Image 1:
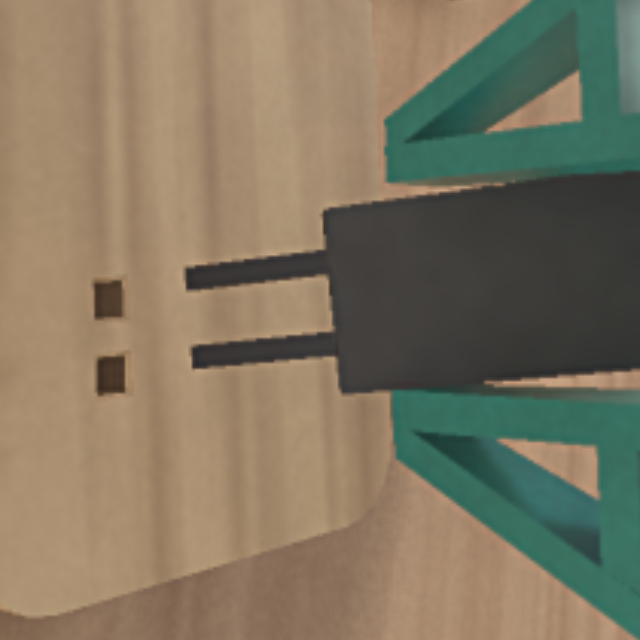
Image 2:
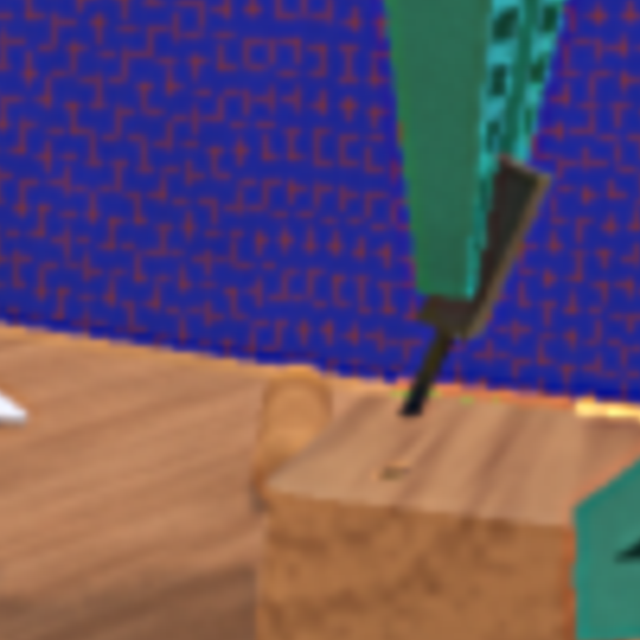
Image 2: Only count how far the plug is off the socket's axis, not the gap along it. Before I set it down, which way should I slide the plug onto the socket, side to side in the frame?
Left
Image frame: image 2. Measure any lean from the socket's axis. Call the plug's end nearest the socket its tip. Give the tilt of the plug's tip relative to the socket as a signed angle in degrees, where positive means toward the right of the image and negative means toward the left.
-20°
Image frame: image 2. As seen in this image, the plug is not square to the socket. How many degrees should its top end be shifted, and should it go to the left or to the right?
20 degrees, to the left
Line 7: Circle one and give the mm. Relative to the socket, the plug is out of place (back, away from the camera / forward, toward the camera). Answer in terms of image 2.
Back, away from the camera, 1.0 mm
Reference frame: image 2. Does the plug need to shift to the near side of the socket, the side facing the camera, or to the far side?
near
